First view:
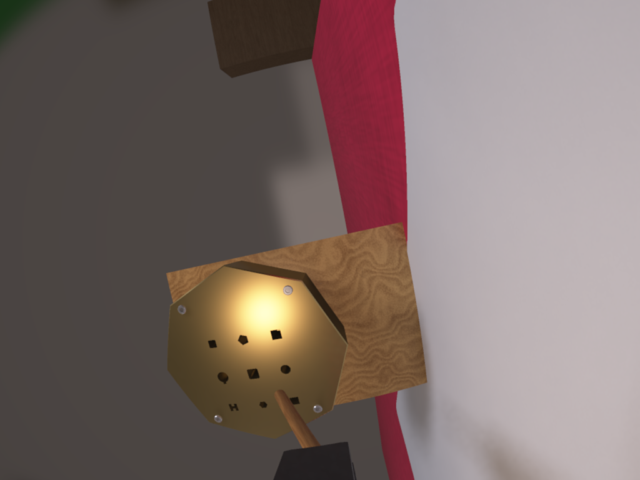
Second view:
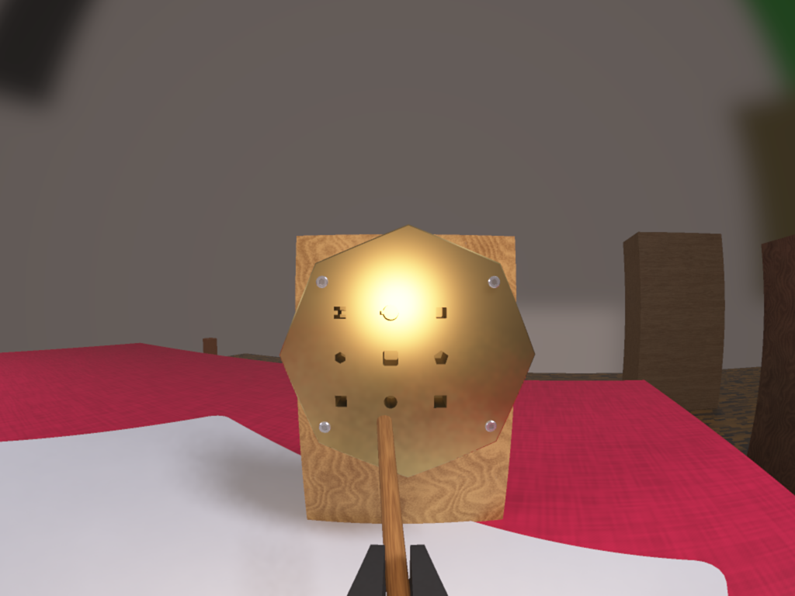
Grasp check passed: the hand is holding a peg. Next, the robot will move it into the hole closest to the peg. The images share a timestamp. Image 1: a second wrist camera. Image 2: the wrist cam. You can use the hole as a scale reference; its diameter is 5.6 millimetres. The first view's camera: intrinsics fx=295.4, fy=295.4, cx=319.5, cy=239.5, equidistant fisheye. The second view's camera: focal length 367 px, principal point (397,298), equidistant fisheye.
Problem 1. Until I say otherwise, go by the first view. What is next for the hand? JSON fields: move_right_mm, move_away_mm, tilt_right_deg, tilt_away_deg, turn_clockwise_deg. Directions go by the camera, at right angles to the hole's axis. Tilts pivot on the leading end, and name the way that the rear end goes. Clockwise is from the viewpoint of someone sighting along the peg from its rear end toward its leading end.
{"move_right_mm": -0.8, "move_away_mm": -1.6, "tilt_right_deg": -16, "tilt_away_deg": 14, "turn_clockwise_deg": 0}
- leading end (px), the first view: (279,394)
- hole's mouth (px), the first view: (285,369)
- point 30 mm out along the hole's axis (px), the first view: (277,397)
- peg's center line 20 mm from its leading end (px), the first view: (289,411)
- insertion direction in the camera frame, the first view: [0.01, 0.00, 1.00]
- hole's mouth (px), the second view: (390,402)
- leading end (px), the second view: (384,420)
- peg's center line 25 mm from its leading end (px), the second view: (388,473)
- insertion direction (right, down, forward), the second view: [0.00, 0.01, 1.00]
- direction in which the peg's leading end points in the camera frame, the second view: [-0.07, -0.34, 0.94]
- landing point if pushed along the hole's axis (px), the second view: (386,402)
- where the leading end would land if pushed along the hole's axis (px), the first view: (286,372)

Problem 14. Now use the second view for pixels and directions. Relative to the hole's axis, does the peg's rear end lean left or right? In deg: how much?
6 deg right

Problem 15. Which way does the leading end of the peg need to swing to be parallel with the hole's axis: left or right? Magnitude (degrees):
6 deg right
